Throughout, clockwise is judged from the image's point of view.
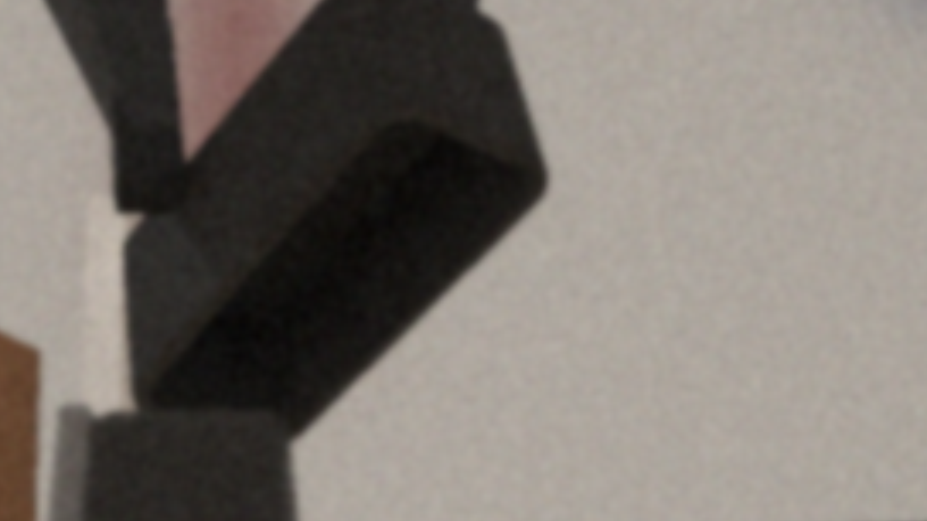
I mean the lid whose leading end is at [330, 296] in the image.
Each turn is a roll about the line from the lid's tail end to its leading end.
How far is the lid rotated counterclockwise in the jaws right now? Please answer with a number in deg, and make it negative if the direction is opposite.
-25.5
